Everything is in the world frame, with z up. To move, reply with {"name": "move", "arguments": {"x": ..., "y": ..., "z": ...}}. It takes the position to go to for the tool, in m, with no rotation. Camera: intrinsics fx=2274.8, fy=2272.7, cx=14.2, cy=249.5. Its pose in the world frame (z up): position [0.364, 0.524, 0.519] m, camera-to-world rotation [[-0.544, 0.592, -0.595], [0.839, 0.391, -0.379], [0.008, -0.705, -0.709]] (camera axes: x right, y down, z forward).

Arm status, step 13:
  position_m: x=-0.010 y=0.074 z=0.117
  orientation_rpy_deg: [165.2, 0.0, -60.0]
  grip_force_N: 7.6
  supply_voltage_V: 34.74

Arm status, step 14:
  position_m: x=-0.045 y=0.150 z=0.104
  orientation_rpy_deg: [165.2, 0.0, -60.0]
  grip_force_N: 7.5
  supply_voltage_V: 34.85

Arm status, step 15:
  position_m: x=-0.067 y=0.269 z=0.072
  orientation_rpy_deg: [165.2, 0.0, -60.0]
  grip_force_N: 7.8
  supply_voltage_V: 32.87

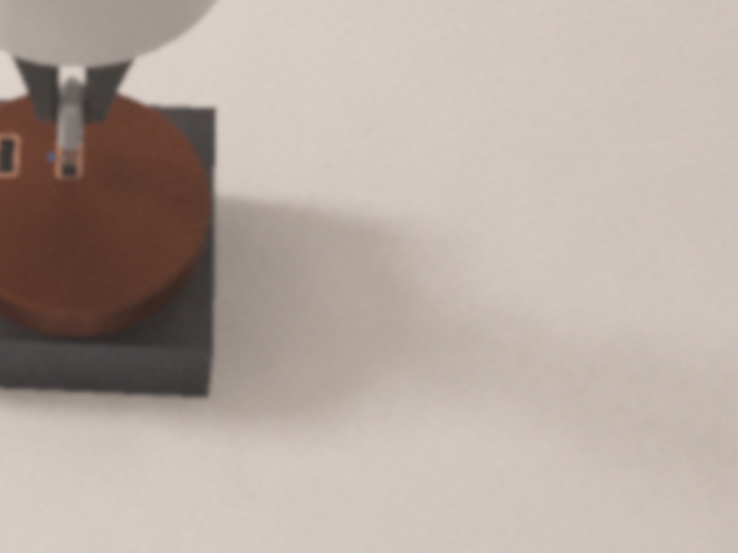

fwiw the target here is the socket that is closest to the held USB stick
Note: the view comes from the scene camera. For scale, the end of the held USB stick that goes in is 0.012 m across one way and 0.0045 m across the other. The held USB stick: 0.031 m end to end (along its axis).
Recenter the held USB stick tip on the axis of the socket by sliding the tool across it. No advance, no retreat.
{"name": "move", "arguments": {"x": -0.067, "y": 0.269, "z": 0.072}}
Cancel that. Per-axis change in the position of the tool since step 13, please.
x=-0.057 y=0.195 z=-0.045
